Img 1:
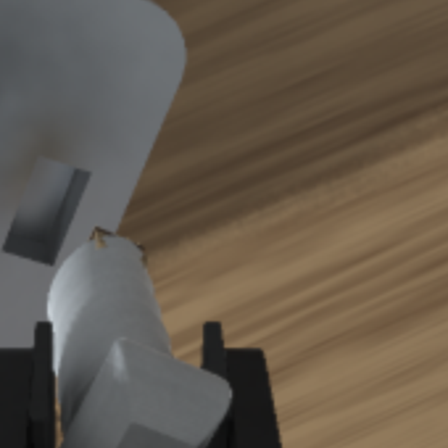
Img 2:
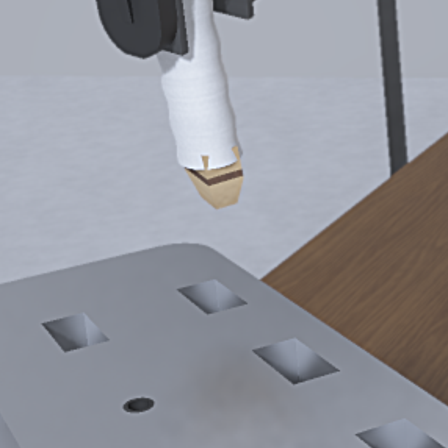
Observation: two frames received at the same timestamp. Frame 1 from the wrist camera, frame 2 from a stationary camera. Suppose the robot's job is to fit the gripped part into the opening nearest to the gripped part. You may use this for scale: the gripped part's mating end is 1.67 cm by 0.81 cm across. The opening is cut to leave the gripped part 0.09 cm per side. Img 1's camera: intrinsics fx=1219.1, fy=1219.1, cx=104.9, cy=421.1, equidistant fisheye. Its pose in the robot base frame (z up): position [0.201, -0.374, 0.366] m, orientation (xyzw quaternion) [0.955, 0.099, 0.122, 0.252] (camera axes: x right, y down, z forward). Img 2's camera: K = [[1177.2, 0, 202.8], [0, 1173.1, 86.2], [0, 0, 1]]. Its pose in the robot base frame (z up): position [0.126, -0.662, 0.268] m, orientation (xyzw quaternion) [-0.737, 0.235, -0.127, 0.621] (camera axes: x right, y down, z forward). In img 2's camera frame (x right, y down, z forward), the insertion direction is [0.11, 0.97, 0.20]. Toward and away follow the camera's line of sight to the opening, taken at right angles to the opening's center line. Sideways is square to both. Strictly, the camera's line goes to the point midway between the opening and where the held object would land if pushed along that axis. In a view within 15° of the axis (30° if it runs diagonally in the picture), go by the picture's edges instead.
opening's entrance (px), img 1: [46, 212]
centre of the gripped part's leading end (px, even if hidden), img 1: [92, 266]
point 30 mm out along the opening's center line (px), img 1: [73, 281]
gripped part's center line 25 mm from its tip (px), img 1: [105, 333]
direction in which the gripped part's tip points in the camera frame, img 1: [-0.09, -0.49, 0.87]
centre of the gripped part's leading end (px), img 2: [219, 200]
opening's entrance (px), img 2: [211, 296]
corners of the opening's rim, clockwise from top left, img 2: [175, 289], [215, 279], [248, 303], [207, 314]
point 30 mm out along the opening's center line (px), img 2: [197, 169]
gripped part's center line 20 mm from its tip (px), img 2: [201, 116]
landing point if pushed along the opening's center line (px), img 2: [228, 291]
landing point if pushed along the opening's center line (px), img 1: [70, 217]
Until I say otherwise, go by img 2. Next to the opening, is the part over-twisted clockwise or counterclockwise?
clockwise
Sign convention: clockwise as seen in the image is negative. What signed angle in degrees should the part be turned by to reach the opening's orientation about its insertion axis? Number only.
4
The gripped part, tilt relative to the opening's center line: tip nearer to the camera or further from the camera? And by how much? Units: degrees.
3° further
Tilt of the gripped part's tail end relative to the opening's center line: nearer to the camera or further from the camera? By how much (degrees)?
3° nearer
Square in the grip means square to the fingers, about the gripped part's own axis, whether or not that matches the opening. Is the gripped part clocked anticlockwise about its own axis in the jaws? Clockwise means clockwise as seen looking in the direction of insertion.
no
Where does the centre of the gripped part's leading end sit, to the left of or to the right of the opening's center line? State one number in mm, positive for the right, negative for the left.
4.1
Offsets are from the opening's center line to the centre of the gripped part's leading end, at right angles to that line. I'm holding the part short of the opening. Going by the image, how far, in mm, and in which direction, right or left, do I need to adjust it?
4.1 mm, left
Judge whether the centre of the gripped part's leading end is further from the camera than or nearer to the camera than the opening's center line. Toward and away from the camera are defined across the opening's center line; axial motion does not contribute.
further
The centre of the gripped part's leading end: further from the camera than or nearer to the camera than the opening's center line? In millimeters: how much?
1.9 mm further
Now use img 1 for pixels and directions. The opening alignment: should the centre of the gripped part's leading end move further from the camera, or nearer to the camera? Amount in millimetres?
2.8 mm nearer
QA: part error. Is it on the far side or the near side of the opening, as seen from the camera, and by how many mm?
Far side, 2.8 mm
